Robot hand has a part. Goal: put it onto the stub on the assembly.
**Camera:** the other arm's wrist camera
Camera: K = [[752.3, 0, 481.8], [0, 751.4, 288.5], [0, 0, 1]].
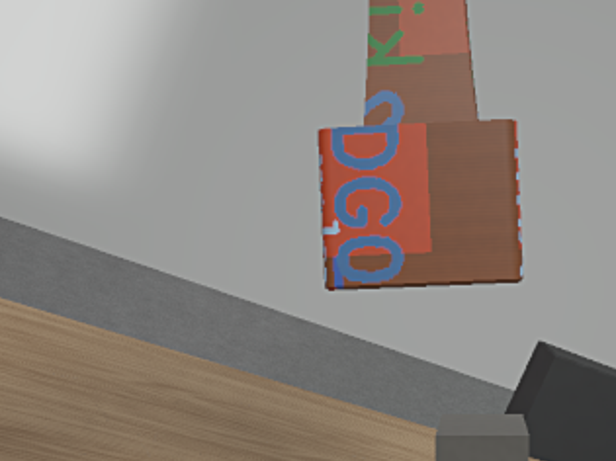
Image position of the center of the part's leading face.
[433, 286]
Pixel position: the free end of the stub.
[482, 423]
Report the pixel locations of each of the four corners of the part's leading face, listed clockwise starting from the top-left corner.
[321, 291], [365, 289], [520, 282], [523, 282]
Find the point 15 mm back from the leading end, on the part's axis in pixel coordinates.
[426, 117]
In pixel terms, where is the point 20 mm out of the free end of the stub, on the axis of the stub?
[482, 158]
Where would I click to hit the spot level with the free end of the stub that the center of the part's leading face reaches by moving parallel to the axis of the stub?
[433, 402]
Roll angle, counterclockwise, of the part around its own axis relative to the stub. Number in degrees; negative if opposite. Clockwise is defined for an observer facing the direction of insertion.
-2
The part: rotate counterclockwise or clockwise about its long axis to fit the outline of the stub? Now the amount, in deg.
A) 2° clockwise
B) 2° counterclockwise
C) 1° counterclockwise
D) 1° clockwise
B
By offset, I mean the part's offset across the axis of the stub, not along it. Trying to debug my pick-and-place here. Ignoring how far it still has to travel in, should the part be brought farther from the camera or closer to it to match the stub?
Closer
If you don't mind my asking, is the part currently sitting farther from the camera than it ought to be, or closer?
farther
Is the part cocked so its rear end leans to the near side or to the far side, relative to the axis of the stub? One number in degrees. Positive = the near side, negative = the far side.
0
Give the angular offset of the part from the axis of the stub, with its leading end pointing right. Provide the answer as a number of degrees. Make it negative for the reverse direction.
+2
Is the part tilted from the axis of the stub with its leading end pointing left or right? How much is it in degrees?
Right, 2°
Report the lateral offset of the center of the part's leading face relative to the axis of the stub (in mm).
11.2 mm
